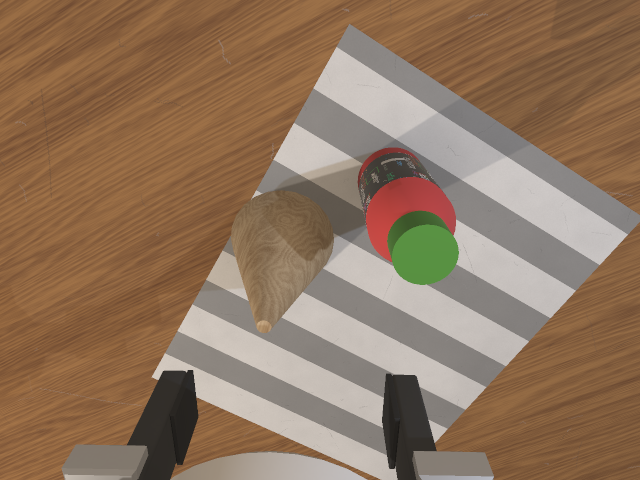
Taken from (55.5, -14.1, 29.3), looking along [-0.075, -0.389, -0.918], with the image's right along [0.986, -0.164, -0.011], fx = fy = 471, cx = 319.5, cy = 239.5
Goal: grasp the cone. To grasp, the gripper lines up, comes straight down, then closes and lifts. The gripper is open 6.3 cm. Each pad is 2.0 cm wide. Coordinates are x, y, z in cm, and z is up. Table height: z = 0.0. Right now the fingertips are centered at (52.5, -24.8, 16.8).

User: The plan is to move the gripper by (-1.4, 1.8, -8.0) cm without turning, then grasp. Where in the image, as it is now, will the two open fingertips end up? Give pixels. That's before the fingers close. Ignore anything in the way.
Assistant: (200, 252) and (331, 254)

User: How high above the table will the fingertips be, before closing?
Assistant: 8.8 cm

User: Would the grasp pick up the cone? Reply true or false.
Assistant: false

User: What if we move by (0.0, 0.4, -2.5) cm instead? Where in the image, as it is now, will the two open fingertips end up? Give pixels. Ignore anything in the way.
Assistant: (209, 339) and (374, 342)

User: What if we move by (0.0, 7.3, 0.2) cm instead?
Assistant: (123, 188) and (354, 192)

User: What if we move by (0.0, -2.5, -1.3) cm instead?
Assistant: (222, 421) and (387, 424)

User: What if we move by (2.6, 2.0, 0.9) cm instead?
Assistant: (253, 351) and (466, 355)
